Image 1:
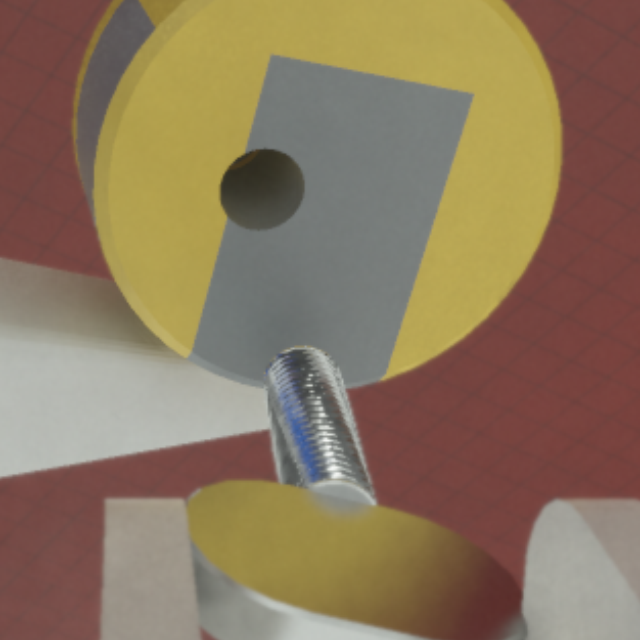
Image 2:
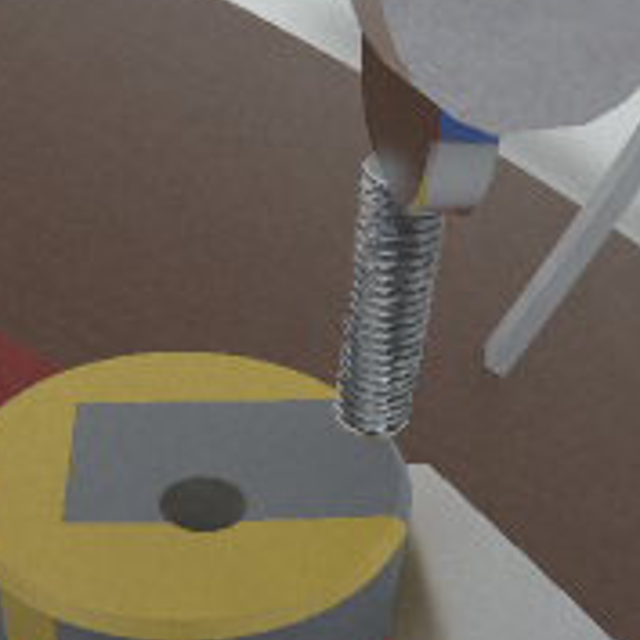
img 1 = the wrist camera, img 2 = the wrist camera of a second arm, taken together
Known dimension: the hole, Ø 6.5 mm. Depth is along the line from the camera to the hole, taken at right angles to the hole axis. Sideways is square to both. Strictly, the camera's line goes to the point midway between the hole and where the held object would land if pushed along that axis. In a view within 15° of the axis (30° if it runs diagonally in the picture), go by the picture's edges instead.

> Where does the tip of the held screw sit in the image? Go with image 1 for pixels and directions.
[301, 380]
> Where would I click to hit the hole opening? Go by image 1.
[262, 190]
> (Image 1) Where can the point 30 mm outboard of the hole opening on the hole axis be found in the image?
[375, 370]
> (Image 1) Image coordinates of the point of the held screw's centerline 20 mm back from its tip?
[331, 511]
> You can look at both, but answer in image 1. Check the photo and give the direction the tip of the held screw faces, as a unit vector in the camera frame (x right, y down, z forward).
[0.03, -0.32, 0.95]
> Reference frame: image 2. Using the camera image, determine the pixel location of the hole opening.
[203, 503]
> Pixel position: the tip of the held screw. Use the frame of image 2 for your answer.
[371, 414]
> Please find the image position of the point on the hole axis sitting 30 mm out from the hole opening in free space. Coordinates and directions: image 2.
[209, 96]
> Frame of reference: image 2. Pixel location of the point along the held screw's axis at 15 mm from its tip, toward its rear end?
[396, 251]
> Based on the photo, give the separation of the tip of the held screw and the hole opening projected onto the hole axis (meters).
0.0037
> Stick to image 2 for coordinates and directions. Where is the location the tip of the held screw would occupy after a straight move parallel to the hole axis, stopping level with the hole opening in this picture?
[366, 452]
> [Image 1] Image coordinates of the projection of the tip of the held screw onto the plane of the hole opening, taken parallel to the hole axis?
[290, 358]
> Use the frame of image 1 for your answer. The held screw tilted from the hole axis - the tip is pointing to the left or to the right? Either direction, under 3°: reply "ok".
Right
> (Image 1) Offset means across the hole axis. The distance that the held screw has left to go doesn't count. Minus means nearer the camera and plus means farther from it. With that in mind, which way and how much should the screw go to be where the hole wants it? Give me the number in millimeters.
-13.7 mm
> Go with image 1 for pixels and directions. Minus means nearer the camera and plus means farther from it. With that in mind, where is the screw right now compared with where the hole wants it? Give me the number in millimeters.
+13.7 mm
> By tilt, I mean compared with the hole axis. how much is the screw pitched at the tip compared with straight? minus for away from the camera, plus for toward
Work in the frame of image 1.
-6.3°
